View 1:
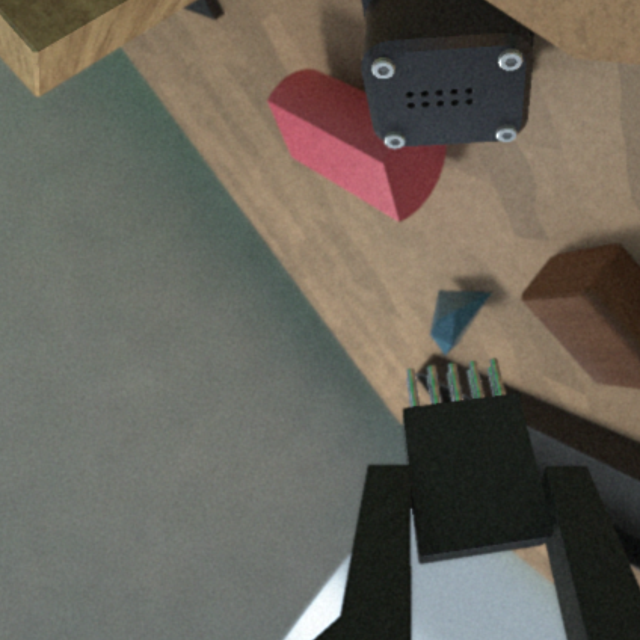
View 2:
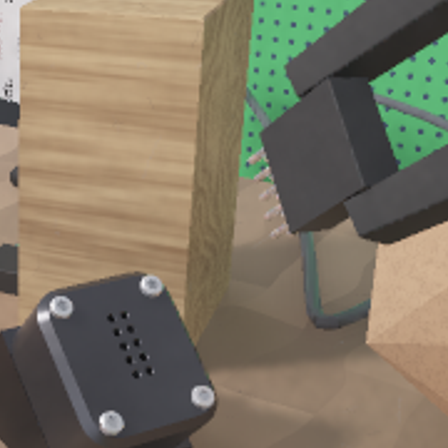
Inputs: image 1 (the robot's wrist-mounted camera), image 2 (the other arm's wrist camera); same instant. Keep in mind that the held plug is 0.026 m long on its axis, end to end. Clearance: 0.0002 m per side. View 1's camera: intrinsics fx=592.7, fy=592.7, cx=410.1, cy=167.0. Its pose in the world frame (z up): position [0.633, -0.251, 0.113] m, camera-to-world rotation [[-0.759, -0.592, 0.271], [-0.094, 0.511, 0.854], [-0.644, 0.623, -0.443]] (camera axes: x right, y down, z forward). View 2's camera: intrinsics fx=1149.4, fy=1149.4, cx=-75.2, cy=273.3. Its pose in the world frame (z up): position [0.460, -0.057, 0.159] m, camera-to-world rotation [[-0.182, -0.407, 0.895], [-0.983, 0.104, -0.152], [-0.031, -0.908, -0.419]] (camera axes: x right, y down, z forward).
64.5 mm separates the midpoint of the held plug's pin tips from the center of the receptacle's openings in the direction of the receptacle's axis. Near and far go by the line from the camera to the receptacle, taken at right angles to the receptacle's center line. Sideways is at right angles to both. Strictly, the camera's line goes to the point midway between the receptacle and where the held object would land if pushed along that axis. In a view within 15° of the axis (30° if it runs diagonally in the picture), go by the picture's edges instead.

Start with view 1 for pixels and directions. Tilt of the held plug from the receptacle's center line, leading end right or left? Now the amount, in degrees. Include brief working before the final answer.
Leading end at [451, 369]
20 mm back along its center line: [475, 501]
If it were straight, that would be at [457, 503]
The difference has a component of 18.6 px right
At about 6.83 px/mm, that's 18.6 / 6.83 = 2.7 mm
Its rear end leans asin(2.7 / 20) = 8° that way, so its leading end points left
Answer: 8° left

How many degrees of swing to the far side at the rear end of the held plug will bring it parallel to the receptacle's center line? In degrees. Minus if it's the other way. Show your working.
If it were straight, the held plug would be seen about 69° from end-on
It's seen about 69° from end-on
Its rear end leans 69 - 69 = 0°
Answer: 0

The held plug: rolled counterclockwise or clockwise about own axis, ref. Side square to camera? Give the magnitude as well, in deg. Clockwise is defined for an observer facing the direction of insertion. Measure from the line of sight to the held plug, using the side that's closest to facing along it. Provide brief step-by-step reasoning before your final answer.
Across its leading end, its midline runs from [406, 374] to [495, 363]
Square to the camera, that would run from [406, 377] to [496, 360]
So it's rolled about 8° clockwise
Answer: 8° clockwise

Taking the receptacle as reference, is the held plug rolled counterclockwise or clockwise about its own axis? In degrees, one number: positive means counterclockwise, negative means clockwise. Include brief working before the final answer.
Across its leading end, its midline runs from [406, 374] to [495, 363]
Matched to the receptacle, that would run from [406, 376] to [496, 361]
So it's rolled about 6° clockwise
Answer: -6
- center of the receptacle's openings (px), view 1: [440, 98]
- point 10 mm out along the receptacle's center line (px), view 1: [441, 129]
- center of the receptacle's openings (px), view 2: [130, 344]
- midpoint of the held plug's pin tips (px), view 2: [270, 197]
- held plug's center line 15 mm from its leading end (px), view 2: [322, 161]
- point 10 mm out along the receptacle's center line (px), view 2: [148, 325]
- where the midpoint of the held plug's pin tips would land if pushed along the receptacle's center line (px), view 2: [126, 345]
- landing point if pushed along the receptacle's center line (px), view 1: [440, 101]

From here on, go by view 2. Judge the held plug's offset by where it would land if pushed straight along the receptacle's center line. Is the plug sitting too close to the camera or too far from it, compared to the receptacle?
Too close

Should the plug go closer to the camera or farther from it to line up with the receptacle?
Farther

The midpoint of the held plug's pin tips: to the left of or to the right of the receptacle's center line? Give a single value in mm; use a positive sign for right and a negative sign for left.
-0.4
